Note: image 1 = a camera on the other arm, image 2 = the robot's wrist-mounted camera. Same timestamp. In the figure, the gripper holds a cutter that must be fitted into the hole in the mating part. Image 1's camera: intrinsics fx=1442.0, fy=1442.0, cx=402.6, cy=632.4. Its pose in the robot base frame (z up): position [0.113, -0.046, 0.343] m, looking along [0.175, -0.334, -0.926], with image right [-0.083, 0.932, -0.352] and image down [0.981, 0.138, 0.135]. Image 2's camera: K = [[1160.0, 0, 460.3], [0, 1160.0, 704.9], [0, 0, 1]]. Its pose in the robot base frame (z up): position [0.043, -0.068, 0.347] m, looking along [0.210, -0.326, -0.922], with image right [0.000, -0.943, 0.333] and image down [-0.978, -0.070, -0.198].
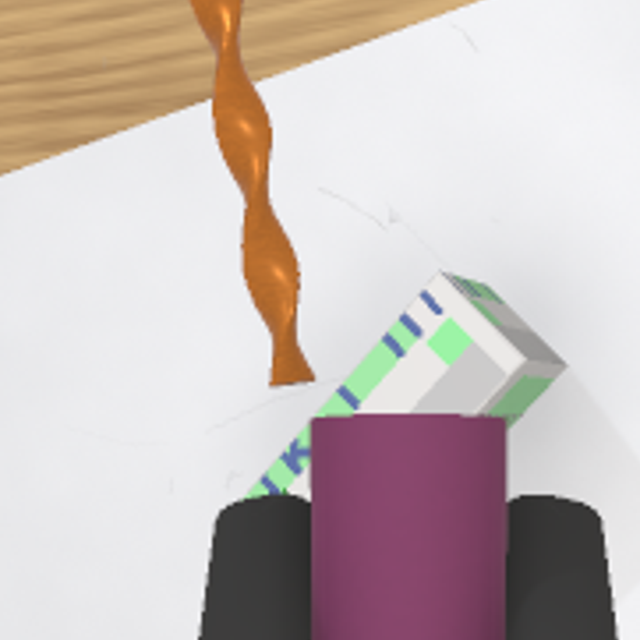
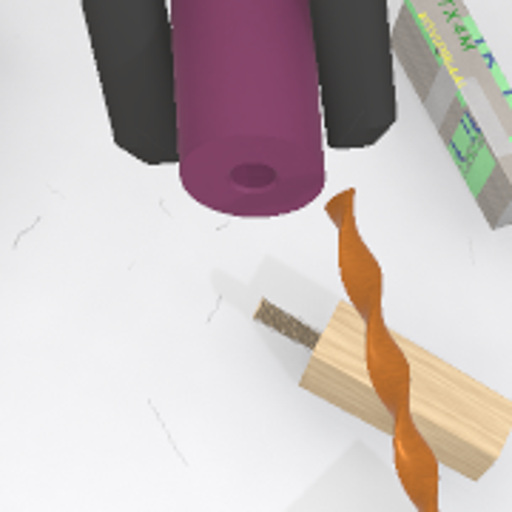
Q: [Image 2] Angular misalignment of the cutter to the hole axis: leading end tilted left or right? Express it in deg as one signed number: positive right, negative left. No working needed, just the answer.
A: -11
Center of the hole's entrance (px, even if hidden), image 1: (408, 420)
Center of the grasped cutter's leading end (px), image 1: (293, 383)
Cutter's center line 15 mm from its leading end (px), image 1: (250, 166)
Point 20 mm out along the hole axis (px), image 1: (409, 123)
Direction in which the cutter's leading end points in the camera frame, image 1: [0.19, 0.98, 0.08]
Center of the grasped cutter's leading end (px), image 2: (339, 199)
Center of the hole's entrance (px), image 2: (253, 178)
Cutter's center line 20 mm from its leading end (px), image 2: (395, 393)
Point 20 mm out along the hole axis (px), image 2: (266, 379)
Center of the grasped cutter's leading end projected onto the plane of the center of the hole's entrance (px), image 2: (337, 174)
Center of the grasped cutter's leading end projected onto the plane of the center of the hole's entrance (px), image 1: (293, 420)

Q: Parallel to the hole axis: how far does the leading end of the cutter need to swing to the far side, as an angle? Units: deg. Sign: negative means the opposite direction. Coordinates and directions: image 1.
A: +1
